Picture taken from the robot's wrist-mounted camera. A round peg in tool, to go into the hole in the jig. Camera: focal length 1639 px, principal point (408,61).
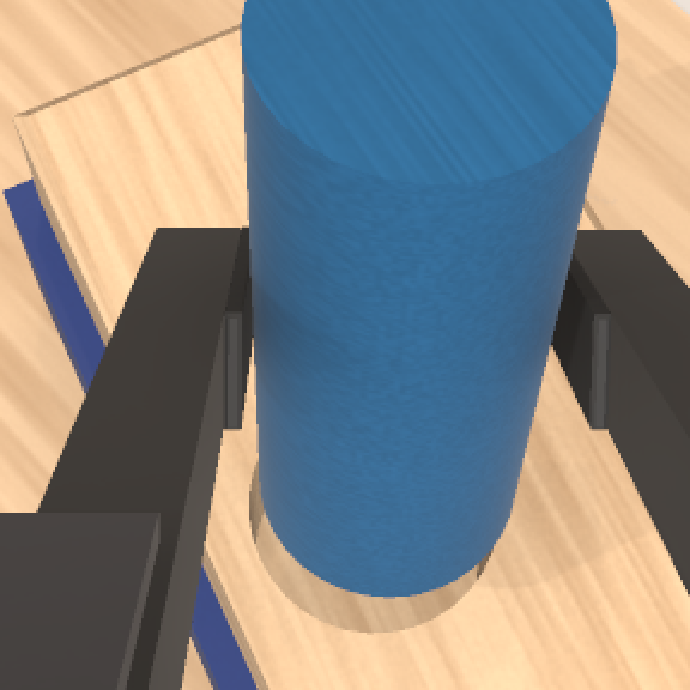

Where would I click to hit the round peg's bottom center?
(388,471)

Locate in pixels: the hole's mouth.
(375,501)

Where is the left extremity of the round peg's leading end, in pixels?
(259,469)

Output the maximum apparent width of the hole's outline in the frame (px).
253

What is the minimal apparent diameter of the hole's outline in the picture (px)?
250

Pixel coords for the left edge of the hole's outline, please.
(249,500)

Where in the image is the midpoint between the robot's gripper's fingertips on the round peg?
(399,274)

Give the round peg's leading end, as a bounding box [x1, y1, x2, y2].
[259, 358, 515, 596]

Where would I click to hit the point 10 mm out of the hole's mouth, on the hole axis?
(378,479)

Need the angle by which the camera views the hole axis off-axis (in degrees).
14

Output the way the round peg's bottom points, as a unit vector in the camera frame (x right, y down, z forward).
[-0.05, 0.64, 0.77]

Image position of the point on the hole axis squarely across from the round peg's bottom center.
(379,475)

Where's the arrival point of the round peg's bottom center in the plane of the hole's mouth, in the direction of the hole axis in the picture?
(383,497)

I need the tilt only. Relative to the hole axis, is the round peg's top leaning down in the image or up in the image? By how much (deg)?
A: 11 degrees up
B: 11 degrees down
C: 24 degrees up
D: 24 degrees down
A

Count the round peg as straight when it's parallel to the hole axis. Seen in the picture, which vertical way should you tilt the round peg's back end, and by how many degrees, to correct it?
Down, 11°

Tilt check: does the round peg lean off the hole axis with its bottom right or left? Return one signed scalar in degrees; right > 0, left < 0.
0

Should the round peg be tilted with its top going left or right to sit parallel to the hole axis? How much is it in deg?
0 degrees

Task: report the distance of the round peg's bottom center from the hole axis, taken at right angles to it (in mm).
1.1
